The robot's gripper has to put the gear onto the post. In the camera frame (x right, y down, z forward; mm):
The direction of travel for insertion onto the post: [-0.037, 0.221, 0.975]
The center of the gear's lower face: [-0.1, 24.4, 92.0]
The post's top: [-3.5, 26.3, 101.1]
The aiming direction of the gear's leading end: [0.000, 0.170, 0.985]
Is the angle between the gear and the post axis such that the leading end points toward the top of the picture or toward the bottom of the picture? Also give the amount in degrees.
3 degrees up
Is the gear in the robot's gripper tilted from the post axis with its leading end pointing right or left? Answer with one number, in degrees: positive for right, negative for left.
+2
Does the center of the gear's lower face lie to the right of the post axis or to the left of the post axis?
right
